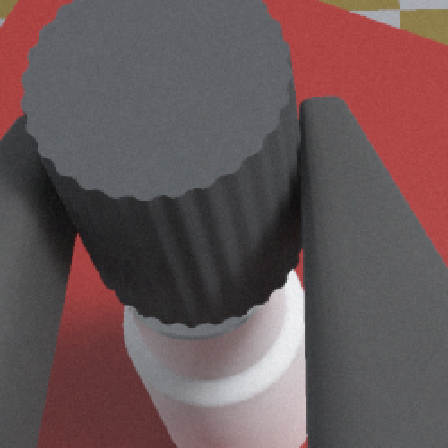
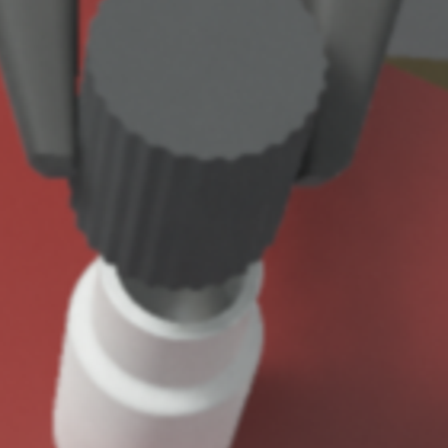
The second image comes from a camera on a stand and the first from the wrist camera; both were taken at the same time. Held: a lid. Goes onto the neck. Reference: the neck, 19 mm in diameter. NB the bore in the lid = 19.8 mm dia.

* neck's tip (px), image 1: (196, 261)
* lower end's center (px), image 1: (198, 219)
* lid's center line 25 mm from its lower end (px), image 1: (163, 103)
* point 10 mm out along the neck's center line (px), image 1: (185, 225)
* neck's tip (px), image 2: (180, 262)
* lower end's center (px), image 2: (175, 192)
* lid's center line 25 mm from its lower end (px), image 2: (200, 78)
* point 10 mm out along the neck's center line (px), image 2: (190, 223)
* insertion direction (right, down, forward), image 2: [0.00, 0.56, 0.83]
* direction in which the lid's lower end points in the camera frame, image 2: [0.00, 0.56, 0.83]
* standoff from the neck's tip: 0.015 m
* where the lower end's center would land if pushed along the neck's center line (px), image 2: (162, 250)
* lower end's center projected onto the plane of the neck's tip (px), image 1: (214, 272)
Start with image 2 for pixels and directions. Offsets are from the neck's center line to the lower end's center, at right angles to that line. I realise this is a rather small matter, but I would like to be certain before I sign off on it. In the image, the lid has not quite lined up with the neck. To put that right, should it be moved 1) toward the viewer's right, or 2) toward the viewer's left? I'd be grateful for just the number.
1
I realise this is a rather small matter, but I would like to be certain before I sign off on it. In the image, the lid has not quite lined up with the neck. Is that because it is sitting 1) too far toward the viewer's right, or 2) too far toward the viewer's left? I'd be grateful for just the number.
2
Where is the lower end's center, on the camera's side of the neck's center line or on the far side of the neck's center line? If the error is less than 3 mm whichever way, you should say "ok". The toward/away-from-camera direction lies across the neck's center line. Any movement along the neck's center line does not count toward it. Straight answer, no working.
ok
